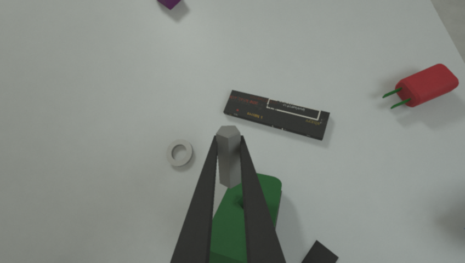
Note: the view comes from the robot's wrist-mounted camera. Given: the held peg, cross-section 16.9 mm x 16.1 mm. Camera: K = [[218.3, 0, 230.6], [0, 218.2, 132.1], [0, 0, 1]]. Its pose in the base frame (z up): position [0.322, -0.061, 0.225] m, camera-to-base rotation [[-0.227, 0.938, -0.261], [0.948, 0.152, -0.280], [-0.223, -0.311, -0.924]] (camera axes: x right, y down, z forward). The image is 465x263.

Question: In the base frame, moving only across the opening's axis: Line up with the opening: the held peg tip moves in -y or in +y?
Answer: +y
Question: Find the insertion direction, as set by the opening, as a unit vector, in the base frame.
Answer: [0.68, 0.00, -0.73]
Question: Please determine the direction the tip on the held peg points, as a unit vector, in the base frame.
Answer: [0.66, 0.01, -0.76]
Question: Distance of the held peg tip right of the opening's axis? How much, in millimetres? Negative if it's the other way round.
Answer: -14.7
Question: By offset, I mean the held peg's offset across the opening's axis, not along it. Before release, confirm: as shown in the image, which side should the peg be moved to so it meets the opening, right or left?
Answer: Right
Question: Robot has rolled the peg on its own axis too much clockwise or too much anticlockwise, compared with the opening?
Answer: anticlockwise
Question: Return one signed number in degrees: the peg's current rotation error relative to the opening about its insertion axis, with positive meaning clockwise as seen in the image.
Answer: -19
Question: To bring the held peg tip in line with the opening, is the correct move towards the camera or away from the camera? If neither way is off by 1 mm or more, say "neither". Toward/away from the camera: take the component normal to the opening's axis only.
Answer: towards
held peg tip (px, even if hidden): x=230, y=181
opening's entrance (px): x=248, y=201
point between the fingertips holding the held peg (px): x=228, y=140
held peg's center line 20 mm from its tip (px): x=229, y=162
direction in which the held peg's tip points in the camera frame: [0.03, 0.85, 0.52]
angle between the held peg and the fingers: 87°
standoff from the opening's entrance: 17.2 mm
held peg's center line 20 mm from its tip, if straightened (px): x=230, y=161
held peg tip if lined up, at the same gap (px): x=248, y=186
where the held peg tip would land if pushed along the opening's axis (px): x=230, y=196
